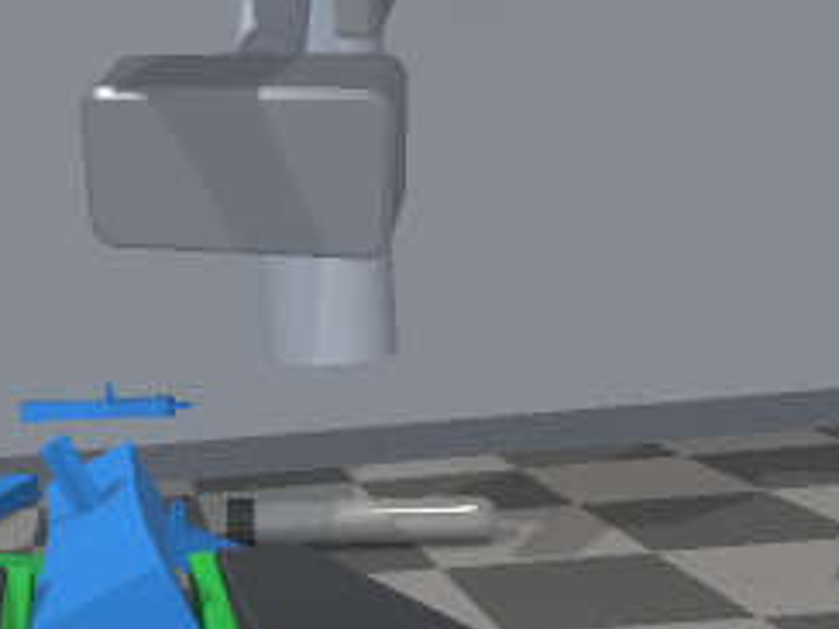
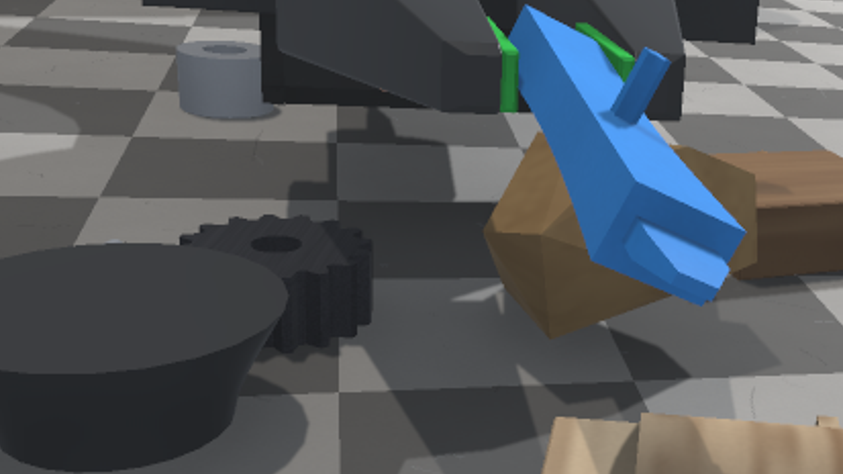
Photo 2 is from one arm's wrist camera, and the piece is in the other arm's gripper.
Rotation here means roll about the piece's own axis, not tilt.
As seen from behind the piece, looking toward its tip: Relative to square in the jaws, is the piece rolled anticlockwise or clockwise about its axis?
Anticlockwise
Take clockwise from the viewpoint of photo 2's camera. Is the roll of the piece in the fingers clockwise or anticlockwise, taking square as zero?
Clockwise
